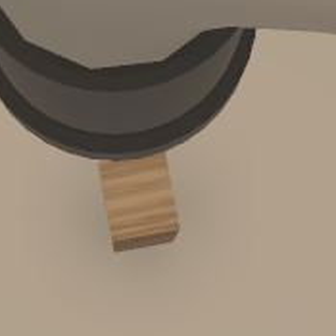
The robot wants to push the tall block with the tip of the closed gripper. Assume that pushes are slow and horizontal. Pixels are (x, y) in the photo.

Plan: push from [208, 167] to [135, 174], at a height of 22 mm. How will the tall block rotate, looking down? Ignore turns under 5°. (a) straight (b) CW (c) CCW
c
